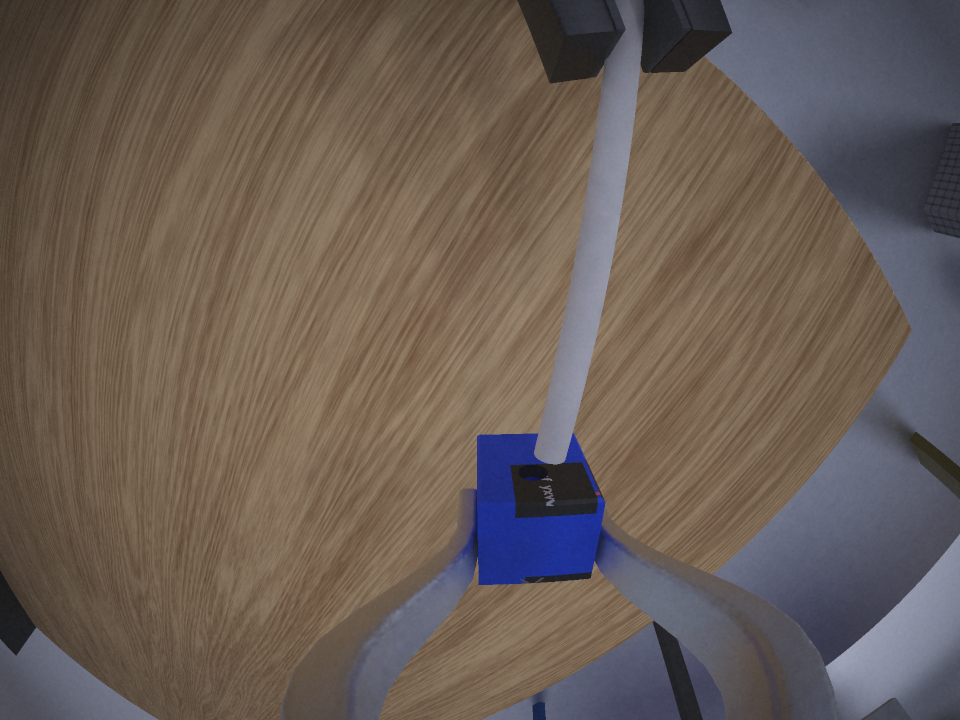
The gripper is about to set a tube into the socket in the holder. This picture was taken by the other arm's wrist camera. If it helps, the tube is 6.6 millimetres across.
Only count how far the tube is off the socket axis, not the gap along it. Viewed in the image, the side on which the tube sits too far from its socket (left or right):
Right
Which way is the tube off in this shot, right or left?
It's off to the right.
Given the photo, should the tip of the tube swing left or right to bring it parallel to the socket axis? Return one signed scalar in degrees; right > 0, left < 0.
9
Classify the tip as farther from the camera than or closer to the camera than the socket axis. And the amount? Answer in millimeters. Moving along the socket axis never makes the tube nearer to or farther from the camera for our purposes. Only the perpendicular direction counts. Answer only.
5.6 mm closer
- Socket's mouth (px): [533, 472]
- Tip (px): [549, 455]
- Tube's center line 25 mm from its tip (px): [577, 337]
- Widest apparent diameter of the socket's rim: 30 px
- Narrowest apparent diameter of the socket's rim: 16 px
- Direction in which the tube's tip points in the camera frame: [-0.15, 0.94, 0.31]
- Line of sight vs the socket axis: 58°
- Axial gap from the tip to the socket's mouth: 7.8 mm
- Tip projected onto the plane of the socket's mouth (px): [547, 487]
